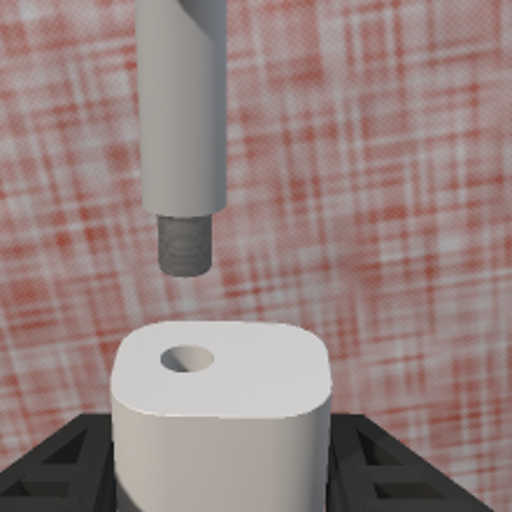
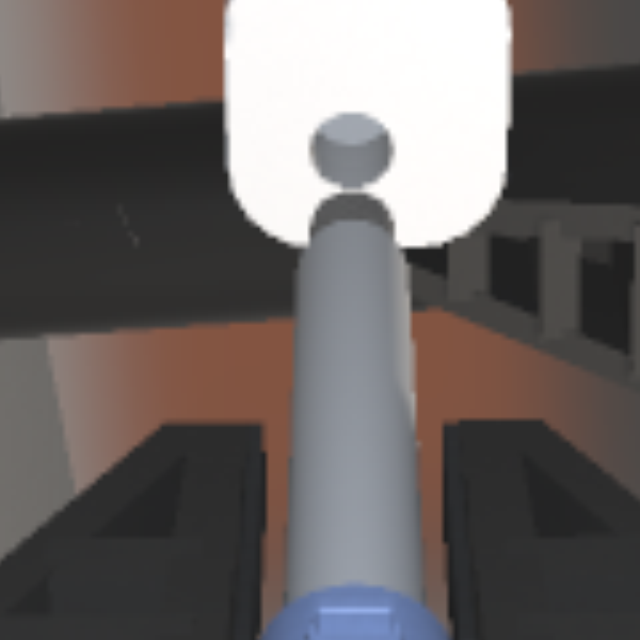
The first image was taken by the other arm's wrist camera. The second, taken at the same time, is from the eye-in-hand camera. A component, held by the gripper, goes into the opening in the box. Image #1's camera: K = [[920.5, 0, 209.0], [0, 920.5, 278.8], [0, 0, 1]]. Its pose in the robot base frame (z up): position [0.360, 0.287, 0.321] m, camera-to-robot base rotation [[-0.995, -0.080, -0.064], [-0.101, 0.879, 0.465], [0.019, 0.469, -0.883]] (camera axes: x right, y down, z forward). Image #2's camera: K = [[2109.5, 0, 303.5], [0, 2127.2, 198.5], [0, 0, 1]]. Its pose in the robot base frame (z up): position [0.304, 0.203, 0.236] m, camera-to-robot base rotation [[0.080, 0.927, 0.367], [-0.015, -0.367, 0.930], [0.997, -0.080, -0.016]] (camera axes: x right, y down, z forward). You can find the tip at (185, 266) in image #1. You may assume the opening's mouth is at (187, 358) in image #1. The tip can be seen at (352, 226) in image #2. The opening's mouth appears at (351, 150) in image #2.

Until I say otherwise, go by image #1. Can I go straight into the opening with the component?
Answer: Yes. It's lined up and straight, so guide it straight in.
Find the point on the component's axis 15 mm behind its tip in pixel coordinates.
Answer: (182, 124)
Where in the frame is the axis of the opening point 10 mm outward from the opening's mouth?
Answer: (185, 274)
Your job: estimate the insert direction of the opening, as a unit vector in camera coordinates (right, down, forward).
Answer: [0.01, 0.90, 0.43]
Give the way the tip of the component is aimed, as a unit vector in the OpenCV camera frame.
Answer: [0.01, 0.90, 0.43]
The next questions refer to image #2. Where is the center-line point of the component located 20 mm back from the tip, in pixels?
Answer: (353, 395)
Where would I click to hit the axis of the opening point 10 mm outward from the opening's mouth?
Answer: (352, 219)
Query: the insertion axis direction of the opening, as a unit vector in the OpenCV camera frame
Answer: [0.02, -0.47, 0.88]
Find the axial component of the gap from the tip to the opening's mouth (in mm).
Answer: 10.9
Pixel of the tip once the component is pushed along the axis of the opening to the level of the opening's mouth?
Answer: (351, 150)
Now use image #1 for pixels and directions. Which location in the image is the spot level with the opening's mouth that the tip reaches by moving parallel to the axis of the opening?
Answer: (187, 358)
